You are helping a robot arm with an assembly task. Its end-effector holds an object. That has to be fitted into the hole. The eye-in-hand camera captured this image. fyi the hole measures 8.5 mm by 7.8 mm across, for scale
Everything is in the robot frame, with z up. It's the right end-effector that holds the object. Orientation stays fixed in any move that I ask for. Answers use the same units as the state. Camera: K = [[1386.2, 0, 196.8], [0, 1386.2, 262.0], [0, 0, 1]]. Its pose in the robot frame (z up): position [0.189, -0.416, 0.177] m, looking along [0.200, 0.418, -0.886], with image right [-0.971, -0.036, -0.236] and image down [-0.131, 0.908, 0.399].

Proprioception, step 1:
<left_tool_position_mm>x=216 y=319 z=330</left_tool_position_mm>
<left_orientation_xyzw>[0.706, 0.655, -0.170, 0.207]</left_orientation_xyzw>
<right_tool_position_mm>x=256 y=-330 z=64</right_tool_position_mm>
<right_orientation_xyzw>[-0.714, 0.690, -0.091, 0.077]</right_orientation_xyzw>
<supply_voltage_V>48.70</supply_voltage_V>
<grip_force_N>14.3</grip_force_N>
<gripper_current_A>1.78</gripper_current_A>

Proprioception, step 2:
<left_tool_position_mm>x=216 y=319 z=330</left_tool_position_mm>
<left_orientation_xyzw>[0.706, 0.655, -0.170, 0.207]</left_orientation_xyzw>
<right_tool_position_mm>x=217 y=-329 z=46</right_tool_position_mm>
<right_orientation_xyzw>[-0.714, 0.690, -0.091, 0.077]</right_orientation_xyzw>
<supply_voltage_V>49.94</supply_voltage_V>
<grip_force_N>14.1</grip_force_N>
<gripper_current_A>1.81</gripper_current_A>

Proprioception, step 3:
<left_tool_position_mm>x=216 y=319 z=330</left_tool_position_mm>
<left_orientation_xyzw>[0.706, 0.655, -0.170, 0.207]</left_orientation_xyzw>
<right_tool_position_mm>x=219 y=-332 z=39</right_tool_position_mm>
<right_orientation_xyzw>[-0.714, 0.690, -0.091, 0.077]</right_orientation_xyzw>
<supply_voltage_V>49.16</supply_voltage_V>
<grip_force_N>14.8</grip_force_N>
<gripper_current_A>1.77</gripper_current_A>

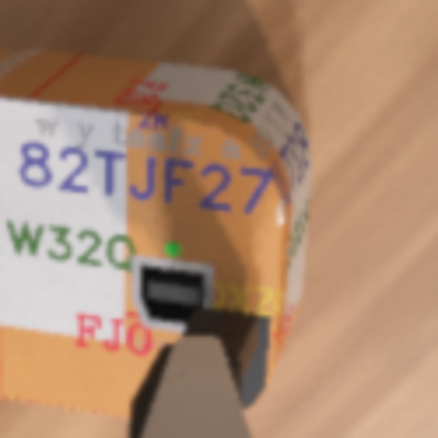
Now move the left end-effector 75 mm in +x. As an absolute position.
x=291 y=319 z=330

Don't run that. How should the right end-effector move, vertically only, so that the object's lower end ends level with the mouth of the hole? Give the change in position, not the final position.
x=0 y=0 z=-3
